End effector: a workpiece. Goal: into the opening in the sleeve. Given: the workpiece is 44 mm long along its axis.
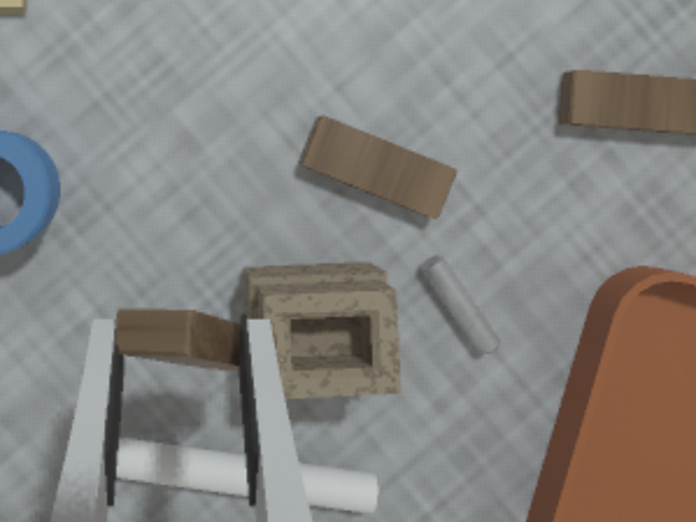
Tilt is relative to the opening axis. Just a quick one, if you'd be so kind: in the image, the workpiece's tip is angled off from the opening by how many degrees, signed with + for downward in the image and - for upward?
+17°
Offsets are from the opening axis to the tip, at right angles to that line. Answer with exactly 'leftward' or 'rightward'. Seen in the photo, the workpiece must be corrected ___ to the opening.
rightward
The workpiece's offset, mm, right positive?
-24.1 mm
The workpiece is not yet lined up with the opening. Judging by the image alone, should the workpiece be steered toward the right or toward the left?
Toward the right
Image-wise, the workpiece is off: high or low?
High
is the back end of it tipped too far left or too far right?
left
